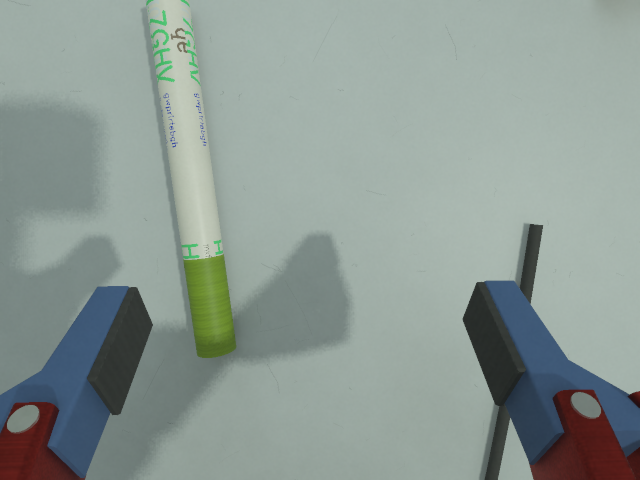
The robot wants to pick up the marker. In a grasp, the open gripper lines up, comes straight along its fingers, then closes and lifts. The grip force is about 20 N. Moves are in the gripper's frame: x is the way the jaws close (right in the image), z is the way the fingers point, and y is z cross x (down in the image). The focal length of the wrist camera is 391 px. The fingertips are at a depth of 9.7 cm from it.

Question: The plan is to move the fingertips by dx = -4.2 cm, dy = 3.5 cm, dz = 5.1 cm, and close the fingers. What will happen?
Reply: It's held firmly, and lifts cleanly.

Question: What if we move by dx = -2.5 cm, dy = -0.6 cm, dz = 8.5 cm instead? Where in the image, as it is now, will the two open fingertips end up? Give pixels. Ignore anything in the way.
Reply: (143, 132) and (343, 132)

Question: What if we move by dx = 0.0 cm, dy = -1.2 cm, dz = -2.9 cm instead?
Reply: (73, 393) and (539, 383)

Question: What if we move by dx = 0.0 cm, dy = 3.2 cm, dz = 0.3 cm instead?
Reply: (177, 366) and (438, 361)
